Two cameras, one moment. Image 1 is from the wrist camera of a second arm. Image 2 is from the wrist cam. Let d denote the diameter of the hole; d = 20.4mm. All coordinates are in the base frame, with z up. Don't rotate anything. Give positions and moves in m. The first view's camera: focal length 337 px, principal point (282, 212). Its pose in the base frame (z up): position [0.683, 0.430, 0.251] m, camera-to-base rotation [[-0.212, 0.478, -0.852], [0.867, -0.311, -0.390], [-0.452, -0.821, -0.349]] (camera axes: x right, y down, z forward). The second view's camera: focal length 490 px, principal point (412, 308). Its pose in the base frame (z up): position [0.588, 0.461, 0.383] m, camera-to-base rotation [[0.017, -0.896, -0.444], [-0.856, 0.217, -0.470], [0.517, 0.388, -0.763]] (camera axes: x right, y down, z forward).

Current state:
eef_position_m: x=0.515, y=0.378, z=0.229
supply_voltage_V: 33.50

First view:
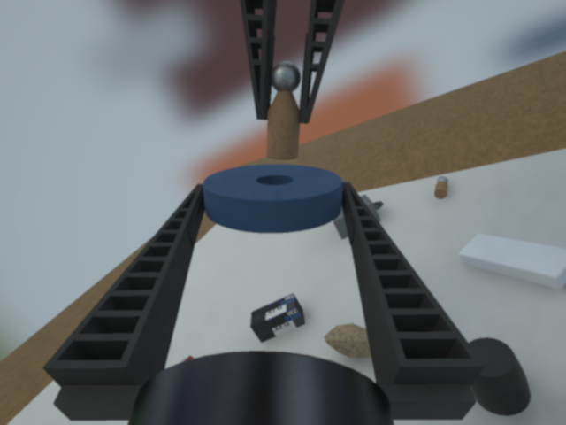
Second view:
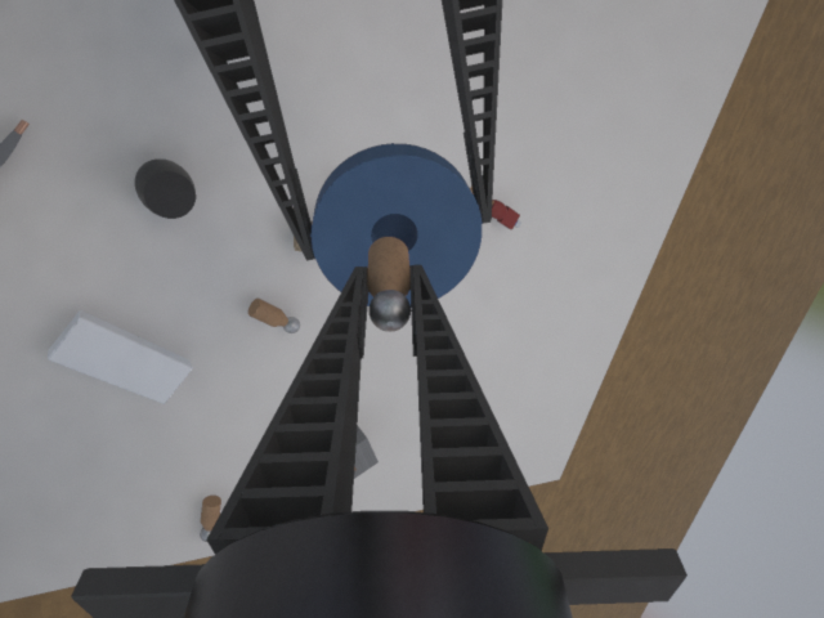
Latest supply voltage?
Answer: 33.50 V
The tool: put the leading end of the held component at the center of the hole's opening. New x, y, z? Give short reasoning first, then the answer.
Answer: Now at x=0.515, y=0.378, z=0.229
Move by x=0.004, y=-0.008, z=-0.009
x: 0.515 + 0.004 = 0.519
y: 0.378 - 0.008 = 0.370
z: 0.229 - 0.009 = 0.220
Final answer: x=0.519, y=0.370, z=0.220
